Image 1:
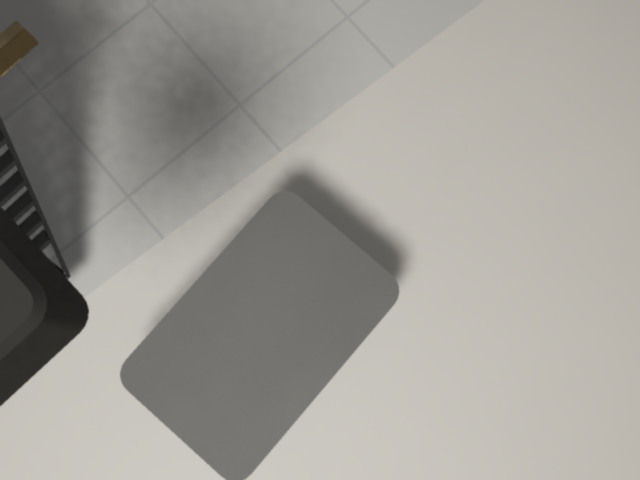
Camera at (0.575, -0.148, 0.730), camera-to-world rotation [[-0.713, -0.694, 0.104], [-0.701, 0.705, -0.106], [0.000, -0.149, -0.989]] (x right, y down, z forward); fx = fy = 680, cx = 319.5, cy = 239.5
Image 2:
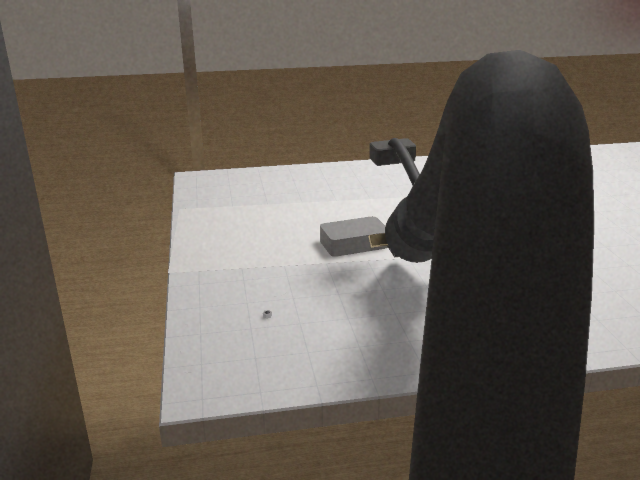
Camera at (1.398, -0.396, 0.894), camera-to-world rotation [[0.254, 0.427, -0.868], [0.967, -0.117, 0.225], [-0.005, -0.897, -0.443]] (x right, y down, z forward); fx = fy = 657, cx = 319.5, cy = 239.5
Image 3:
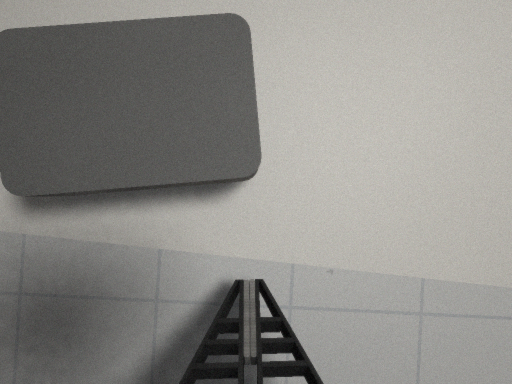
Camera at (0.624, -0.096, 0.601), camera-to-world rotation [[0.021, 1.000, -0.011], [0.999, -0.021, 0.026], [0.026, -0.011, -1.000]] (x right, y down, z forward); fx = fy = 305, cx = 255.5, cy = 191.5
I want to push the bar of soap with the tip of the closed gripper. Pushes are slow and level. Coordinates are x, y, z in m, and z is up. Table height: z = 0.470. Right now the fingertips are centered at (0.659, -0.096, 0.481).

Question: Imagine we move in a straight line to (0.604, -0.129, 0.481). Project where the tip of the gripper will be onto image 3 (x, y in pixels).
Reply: (163, 146)

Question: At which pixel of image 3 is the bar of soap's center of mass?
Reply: (140, 113)

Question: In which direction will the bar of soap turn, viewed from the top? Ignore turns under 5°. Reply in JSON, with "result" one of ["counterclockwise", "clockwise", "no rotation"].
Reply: {"result": "no rotation"}
